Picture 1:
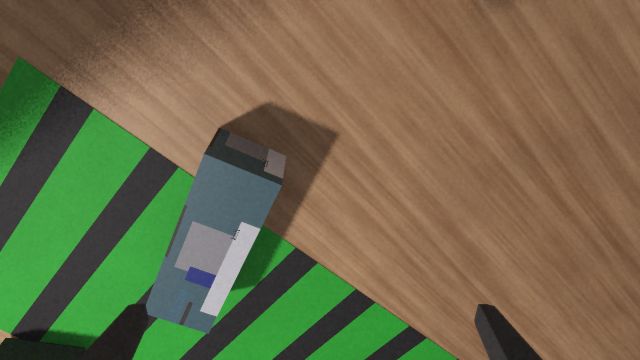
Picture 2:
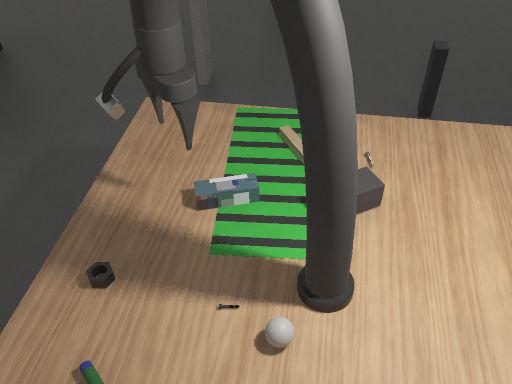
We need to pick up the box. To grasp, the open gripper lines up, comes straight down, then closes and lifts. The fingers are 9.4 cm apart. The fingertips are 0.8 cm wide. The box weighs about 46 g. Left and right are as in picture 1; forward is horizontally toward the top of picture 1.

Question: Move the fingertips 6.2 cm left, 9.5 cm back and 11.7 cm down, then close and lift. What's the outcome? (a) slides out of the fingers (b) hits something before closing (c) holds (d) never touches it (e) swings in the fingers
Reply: c

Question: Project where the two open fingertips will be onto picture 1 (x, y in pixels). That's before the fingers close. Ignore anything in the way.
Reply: [142, 286] and [291, 287]

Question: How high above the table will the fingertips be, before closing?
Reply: 2.3 cm

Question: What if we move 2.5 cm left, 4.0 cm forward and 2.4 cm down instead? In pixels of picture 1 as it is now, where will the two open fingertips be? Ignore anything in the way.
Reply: [64, 150] and [388, 152]

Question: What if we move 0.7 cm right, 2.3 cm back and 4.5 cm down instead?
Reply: [215, 270] and [446, 271]

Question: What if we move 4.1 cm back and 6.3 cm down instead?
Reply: [212, 275] and [414, 276]

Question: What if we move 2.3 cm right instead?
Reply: [226, 310] and [553, 311]
